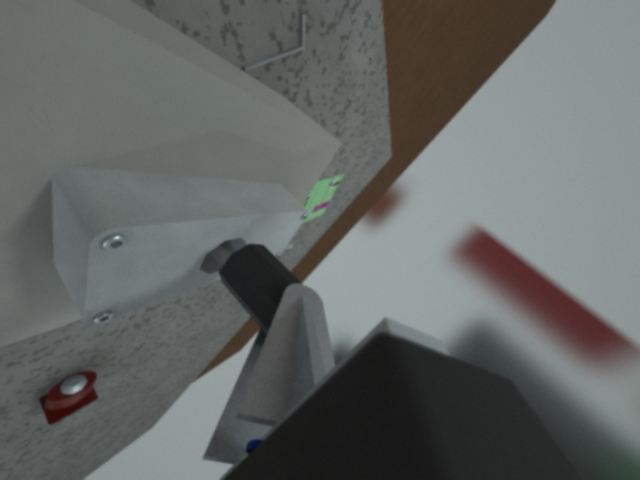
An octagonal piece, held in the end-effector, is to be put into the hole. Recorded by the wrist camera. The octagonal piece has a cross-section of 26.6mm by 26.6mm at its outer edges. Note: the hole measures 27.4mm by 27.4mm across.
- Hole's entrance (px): (225, 256)
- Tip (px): (242, 261)
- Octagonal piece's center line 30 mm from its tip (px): (278, 301)
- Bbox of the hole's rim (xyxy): [200, 237, 246, 273]
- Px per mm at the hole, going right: 1.9
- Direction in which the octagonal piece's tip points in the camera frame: [-0.72, -0.63, 0.30]
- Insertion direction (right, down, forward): [-0.68, -0.68, 0.26]
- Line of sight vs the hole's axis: 62°
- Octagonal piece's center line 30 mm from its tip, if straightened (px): (276, 303)
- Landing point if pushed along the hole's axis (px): (229, 246)
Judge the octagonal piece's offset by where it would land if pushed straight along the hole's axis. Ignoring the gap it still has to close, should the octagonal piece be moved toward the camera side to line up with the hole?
No
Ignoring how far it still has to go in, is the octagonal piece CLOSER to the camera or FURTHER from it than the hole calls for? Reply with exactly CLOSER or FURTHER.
CLOSER
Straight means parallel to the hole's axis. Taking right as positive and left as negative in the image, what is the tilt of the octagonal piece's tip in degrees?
-2°
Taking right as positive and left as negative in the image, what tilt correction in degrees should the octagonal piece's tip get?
2°
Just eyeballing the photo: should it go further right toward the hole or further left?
It should go further left.
